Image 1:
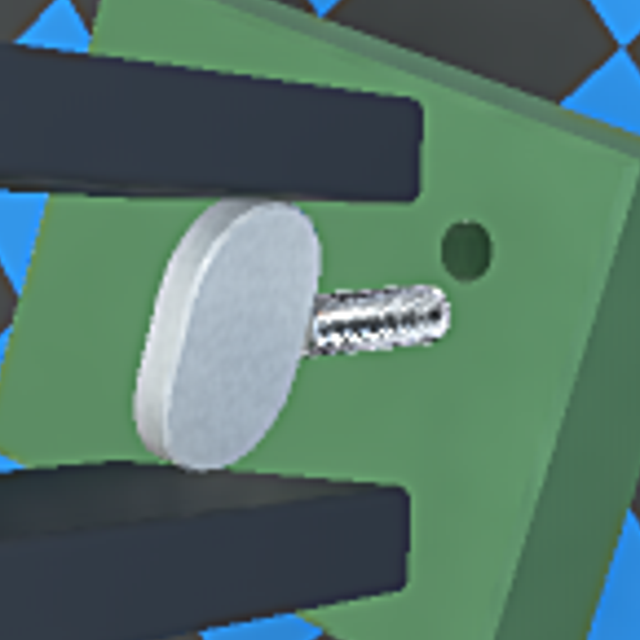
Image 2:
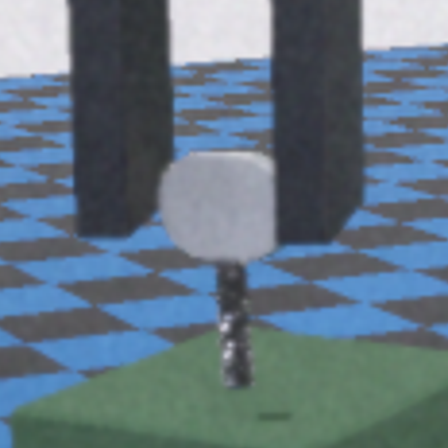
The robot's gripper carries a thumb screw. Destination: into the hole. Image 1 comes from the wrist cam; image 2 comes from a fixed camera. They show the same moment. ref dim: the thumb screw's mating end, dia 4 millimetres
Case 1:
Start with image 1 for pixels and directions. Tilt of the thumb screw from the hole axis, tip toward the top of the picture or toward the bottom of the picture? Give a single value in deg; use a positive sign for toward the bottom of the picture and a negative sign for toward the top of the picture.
-3

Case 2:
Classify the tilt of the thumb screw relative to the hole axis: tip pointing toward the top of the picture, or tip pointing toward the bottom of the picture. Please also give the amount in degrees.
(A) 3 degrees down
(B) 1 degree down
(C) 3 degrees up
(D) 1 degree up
C
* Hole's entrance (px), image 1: [466, 251]
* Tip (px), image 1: [427, 313]
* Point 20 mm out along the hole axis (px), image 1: [285, 245]
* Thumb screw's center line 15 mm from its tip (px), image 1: [290, 327]
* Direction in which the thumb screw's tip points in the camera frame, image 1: [0.54, -0.02, 0.84]
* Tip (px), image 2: [238, 385]
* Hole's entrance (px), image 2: [274, 416]
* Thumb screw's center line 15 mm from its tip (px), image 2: [230, 257]
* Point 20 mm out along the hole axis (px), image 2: [272, 244]
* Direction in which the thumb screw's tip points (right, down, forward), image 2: [0.07, 0.98, 0.19]
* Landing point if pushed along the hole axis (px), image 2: [239, 413]
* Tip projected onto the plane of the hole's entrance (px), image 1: [454, 313]
